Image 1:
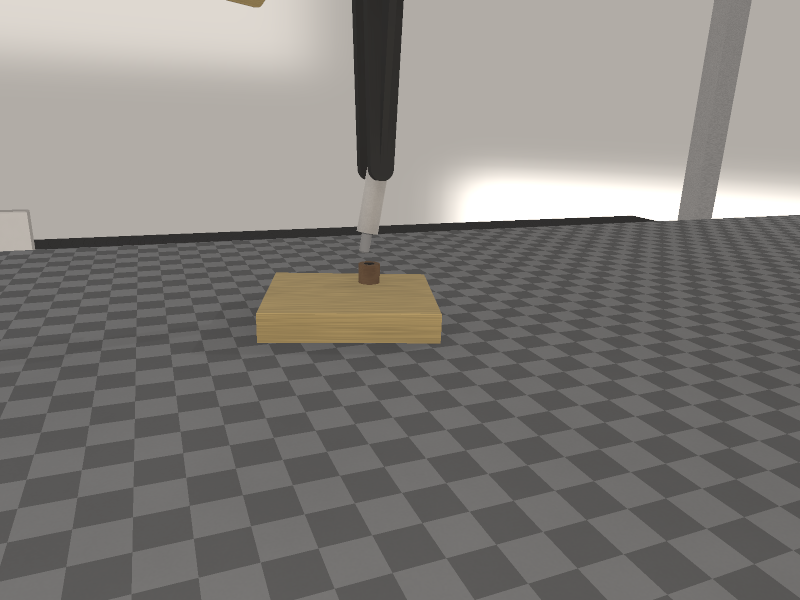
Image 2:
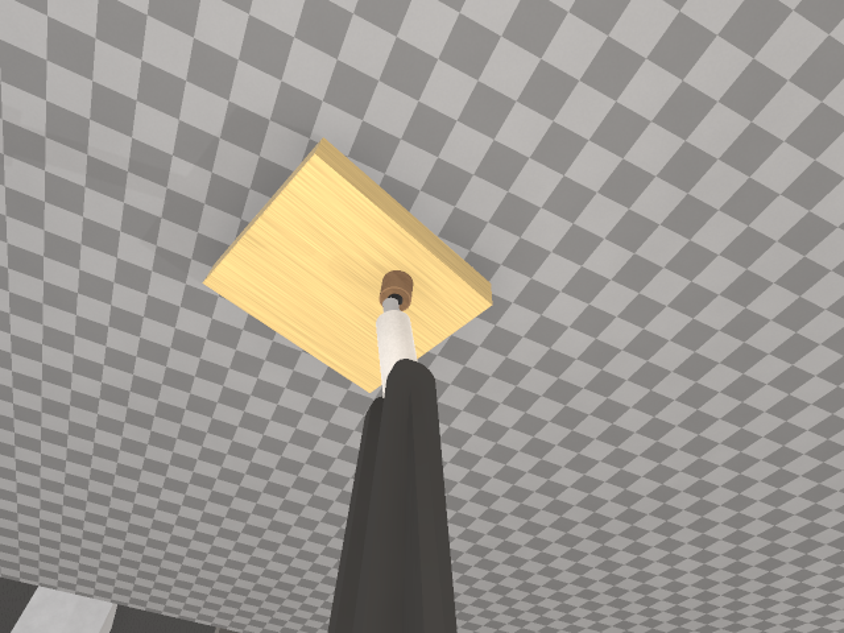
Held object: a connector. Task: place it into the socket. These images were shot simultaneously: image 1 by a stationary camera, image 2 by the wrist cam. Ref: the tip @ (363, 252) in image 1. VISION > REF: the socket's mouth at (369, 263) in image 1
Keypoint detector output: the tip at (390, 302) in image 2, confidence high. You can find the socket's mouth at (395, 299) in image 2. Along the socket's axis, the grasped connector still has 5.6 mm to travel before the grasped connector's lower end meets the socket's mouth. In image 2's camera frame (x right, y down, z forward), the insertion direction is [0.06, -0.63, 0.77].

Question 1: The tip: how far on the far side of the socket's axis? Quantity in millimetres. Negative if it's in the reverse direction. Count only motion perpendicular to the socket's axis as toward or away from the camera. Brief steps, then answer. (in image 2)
Image 2: tip at (390, 302), socket at (395, 299)
Image 1: tip at (363, 252), socket at (369, 263)
Let g be the gap along the axis, d the offset away from image 2's camera, and s the offset to the right in image 2
s ≈ -1.6 mm
In image 2 it looks 1.1 mm out along the axis: 0.62 g + 0.79 d + 0.01 s = 1.1
In image 1 it looks 5.8 mm out along the axis: 0.97 g - 0.19 d + 0.14 s = 5.8
Solving: g = 5.6 mm, d = -3.0 mm
So: -3.0
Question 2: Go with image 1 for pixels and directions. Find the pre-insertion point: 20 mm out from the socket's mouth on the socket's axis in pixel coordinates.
(369, 226)
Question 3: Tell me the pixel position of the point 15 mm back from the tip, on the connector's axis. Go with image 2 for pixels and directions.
(394, 331)
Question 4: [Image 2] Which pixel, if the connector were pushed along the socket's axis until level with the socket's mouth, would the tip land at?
(391, 292)
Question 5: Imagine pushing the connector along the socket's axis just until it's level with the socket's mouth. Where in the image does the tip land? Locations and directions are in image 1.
(363, 262)
